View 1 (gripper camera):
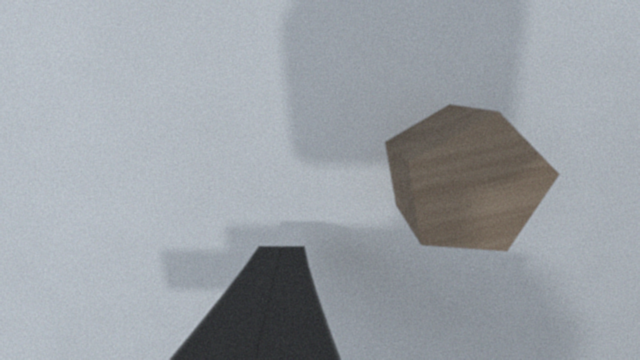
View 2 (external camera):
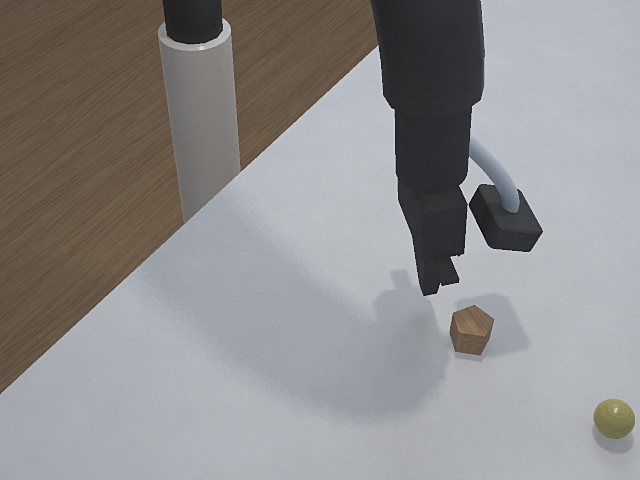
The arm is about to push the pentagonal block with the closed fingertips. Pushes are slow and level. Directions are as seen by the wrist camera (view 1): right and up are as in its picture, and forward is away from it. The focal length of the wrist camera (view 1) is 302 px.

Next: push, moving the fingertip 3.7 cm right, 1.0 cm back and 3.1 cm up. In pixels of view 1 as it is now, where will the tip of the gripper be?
(422, 148)

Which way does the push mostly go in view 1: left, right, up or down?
right

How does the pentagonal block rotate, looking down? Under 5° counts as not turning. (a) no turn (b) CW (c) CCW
b
